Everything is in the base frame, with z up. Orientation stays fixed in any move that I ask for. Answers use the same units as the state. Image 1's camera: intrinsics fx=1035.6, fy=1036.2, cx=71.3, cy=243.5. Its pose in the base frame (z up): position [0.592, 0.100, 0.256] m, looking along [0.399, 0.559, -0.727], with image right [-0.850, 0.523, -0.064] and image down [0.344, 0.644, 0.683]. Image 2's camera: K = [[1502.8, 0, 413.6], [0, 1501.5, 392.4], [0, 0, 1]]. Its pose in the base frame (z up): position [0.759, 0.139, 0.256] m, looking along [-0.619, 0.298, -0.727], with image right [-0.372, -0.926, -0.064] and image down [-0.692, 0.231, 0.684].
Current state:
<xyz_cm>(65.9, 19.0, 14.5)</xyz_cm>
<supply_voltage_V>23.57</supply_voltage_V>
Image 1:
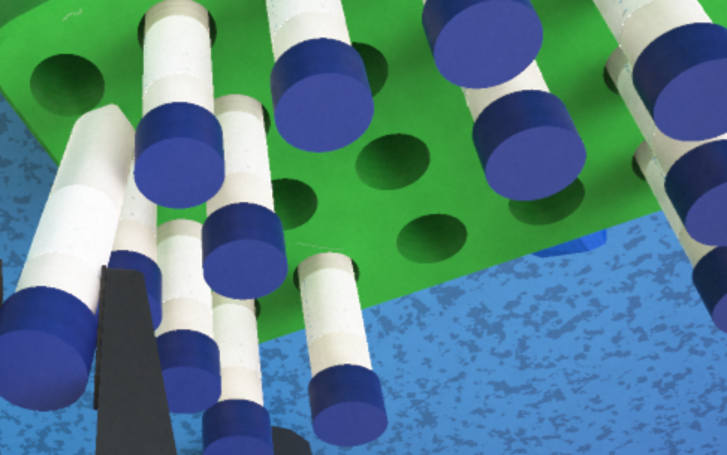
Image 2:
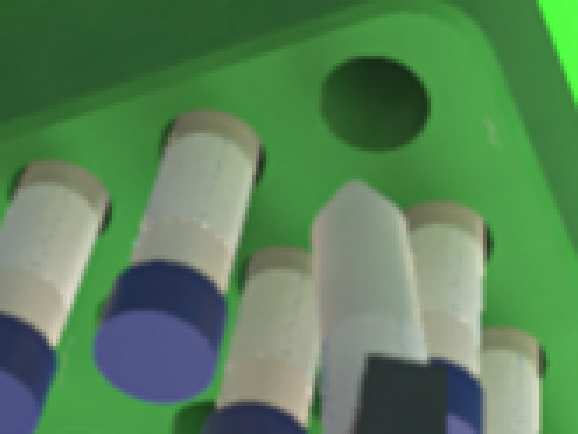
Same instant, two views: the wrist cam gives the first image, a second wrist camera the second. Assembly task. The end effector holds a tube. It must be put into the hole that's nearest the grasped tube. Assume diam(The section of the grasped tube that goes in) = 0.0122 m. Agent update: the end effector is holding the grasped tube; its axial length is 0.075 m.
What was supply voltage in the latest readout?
23.57 V
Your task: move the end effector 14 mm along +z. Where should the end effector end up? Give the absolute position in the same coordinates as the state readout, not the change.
(65.9, 19.0, 15.9)
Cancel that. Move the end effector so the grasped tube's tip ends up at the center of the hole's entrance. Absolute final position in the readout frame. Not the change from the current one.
(66.6, 18.5, 13.8)
